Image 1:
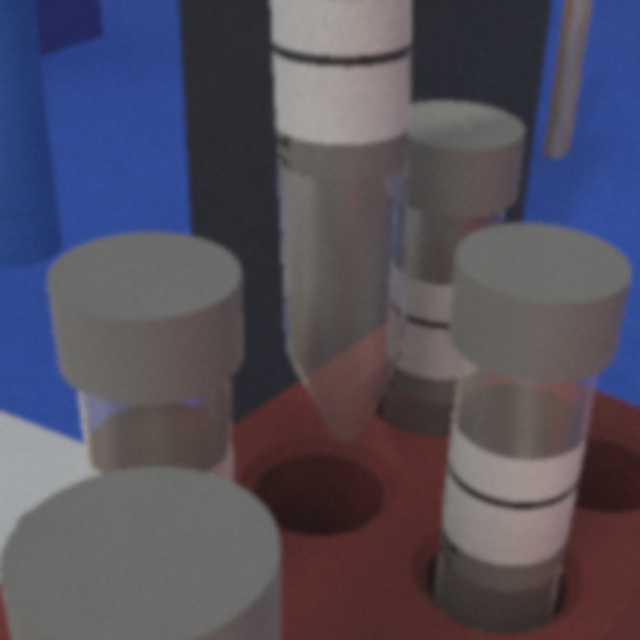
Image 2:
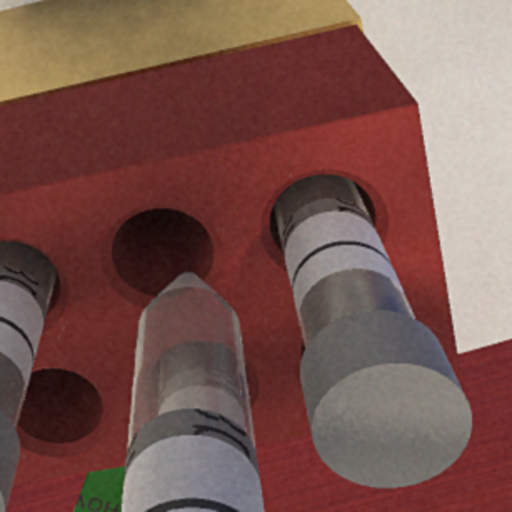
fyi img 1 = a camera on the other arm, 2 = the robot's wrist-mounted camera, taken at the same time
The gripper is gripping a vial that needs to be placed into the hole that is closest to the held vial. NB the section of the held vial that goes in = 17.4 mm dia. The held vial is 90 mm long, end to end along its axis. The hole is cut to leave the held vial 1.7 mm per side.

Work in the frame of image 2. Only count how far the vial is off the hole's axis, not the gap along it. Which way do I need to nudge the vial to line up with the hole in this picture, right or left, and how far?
Left, 5.1 mm
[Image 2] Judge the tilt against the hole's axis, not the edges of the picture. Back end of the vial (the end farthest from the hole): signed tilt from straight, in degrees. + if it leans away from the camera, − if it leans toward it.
-3.8°
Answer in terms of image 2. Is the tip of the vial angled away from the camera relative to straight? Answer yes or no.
yes
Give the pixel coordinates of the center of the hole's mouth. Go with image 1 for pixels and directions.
(319, 484)
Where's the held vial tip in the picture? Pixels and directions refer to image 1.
(346, 434)
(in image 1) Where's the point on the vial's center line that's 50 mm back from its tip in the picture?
(343, 118)
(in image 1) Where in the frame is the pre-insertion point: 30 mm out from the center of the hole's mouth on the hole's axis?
(323, 319)
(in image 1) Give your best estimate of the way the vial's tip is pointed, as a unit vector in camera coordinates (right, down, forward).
[-0.02, 0.85, 0.52]
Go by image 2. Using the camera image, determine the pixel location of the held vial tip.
(188, 282)
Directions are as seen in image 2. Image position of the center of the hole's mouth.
(162, 259)
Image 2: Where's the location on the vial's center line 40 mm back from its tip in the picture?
(191, 438)
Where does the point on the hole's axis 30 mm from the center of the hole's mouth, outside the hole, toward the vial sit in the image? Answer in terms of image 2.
(157, 364)
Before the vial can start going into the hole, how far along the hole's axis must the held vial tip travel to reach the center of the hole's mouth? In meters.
0.0075 m
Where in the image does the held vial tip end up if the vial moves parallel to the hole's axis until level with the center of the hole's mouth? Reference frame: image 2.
(187, 259)
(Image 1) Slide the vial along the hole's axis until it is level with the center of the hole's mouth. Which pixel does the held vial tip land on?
(345, 472)
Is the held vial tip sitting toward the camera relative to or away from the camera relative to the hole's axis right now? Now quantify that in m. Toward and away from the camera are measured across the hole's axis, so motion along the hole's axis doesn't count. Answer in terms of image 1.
Away, 0.0032 m
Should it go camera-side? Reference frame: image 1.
Yes.
